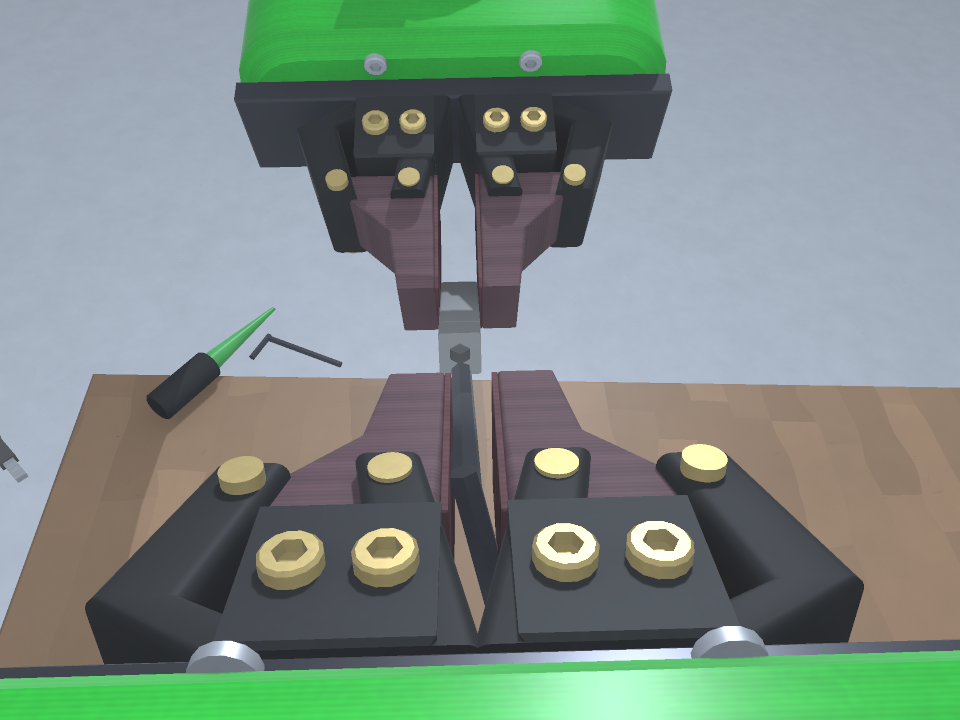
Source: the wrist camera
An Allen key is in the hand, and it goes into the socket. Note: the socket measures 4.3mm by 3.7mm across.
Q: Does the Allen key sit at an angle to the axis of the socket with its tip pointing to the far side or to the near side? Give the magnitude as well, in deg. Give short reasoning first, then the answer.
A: If it were straight, the Allen key would be seen about 26° from end-on
It's seen about 16° from end-on
Its tail end leans 26 - 16 = 10° to the near side, so its tip points to the far side
Answer: Far side, 10°
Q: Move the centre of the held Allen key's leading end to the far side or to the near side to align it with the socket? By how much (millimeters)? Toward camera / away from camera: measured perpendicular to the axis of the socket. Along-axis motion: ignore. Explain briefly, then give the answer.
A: Tip at (461,371), socket at (460,353)
Gap along the axis ≈ 11.5 mm
Pushed straight in, it lands at (461,344)
Its miss has a component of 9.4 px to the near side
Scale that way ≈ 4.87 px/mm
Offset = 9.4 / 4.87 = 1.9 mm
Answer: Far side, 1.9 mm
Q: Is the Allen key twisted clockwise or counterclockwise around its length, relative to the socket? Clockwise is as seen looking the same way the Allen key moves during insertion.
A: Counterclockwise
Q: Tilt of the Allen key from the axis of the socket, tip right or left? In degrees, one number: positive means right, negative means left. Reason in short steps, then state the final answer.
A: Tip at (461,371)
30 mm back along its center line: (464,433)
If it were straight, that would be at (462,466)
The difference has a component of 2.2 px right
At about 7.29 px/mm, that's 2.2 / 7.29 = 0.3 mm
Its tail end leans asin(0.3 / 30) = 1° that way, so its tip points left
Answer: -1
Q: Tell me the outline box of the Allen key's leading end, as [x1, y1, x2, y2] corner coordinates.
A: [451, 361, 471, 381]
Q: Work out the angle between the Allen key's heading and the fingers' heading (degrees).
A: 13°
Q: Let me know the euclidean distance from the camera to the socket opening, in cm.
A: 14.6 cm
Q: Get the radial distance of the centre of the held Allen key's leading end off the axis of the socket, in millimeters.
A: 2.0 mm
